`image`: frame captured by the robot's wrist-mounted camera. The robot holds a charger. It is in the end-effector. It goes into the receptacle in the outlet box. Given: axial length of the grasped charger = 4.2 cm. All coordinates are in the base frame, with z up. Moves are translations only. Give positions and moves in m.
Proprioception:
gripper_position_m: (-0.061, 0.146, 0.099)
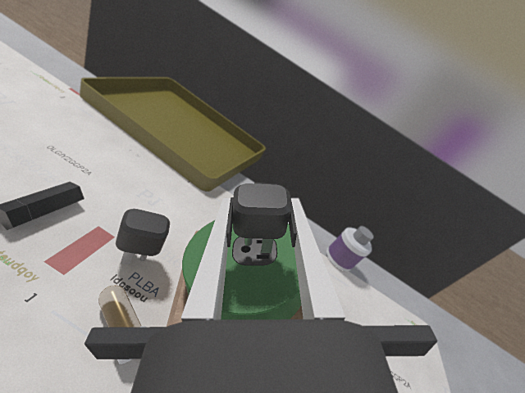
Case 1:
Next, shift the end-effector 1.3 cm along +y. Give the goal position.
(-0.061, 0.159, 0.099)
